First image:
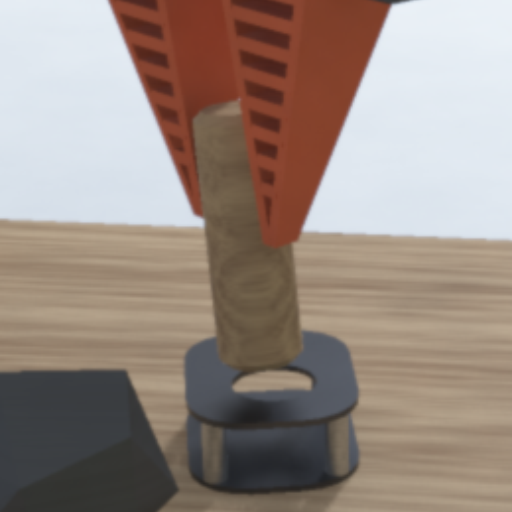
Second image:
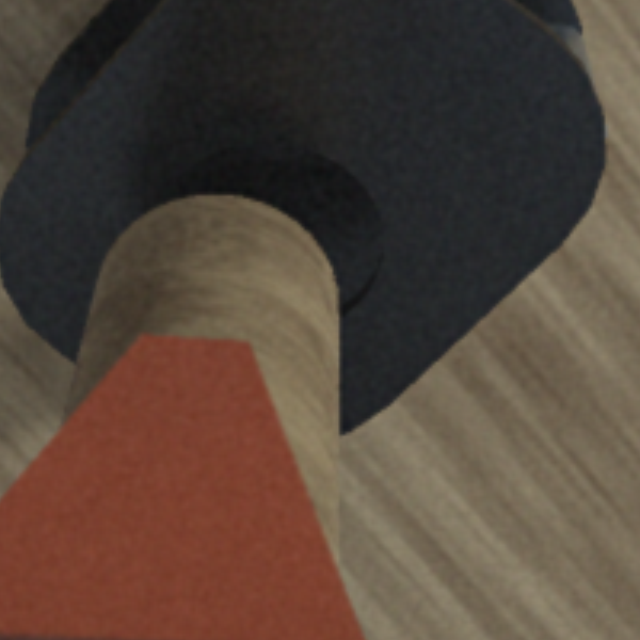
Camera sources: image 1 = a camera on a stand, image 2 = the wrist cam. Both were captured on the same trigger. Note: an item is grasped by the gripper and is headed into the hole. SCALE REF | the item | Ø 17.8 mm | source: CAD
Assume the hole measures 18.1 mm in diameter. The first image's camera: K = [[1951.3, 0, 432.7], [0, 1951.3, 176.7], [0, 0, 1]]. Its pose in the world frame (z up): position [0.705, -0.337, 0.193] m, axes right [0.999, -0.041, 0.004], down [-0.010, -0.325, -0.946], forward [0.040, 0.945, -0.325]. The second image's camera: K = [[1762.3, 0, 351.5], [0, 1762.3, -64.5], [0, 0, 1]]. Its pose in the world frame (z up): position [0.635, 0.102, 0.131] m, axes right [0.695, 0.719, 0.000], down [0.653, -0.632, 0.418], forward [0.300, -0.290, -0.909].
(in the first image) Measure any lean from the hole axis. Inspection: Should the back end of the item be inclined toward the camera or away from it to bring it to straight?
The back end should be inclined 5.3° toward the camera.
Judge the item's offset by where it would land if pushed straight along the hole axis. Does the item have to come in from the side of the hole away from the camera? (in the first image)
No
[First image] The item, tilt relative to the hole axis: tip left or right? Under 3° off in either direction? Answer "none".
right
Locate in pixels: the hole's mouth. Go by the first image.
[274, 382]
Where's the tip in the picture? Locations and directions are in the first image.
[261, 360]
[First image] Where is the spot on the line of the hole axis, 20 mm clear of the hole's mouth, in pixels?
[272, 295]
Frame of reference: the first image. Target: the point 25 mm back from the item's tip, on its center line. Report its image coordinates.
[249, 246]
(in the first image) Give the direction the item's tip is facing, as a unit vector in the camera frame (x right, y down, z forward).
[0.08, 0.97, 0.24]
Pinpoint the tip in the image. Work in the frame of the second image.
[218, 291]
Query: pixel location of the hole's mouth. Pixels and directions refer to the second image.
[268, 243]
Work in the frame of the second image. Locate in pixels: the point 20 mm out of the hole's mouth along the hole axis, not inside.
[255, 414]
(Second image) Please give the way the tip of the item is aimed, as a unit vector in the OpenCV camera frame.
[-0.01, -0.31, 0.95]
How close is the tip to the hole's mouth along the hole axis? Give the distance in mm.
6.2 mm
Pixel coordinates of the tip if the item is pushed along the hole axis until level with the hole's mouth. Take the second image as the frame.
[224, 243]
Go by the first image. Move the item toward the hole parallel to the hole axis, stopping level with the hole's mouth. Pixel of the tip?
[262, 387]
